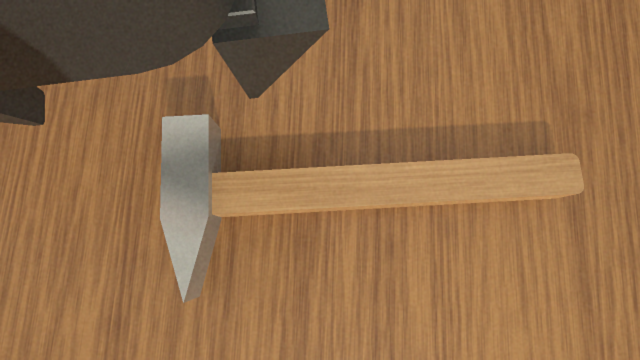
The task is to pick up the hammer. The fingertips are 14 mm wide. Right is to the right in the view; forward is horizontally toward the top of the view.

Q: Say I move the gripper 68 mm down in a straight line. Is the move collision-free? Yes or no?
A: No
